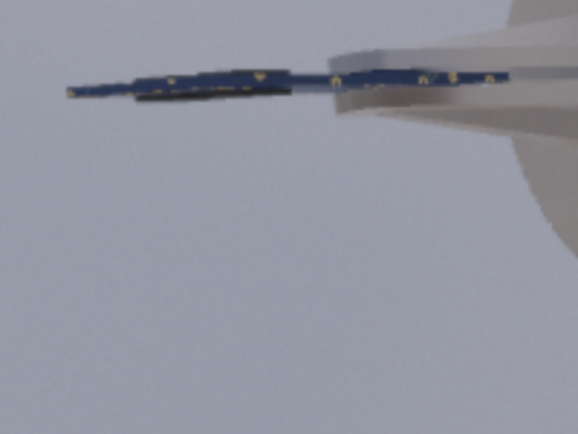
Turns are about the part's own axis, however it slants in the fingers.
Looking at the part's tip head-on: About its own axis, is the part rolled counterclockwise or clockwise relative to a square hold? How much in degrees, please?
Clockwise, 7°
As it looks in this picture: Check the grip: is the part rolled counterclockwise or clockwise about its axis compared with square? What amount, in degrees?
Clockwise, 7°
